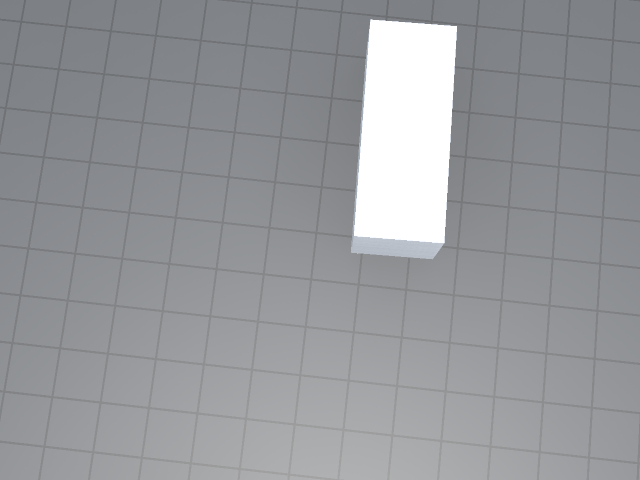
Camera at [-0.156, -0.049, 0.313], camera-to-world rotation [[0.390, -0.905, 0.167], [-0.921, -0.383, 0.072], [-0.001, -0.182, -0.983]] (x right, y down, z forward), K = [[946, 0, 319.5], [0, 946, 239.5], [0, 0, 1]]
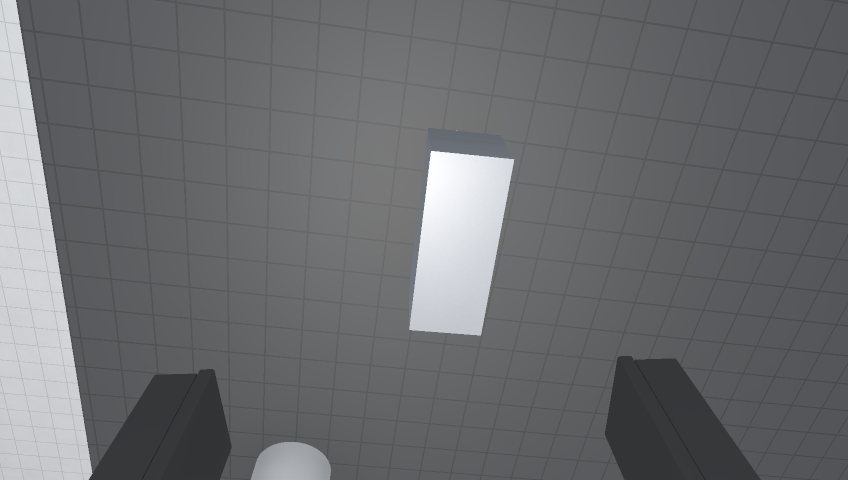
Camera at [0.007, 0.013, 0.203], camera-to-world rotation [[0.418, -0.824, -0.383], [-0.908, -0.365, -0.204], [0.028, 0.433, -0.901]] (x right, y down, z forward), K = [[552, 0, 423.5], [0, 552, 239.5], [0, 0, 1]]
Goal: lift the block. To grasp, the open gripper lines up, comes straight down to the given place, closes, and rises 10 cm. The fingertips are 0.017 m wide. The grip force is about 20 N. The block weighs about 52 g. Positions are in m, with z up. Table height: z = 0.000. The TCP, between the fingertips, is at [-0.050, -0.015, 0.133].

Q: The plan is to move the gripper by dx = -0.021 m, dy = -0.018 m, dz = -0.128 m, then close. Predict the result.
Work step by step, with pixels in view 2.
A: Open fingertips: [349, 230] and [510, 226]
Their height above the table: 0.005 m
Way in: clear.
The fingers overlap it by 0.025 m from their tips.
Width at the pads: 0.028 m
Once gripped, the pads press on it head-on.
Weight: about 52 g
Center of mass: [454, 232], 0.003 m horizontally from the middle of where it's gripped
The pads can hold that.
Answer: It's held firmly, and lifts cleanly.
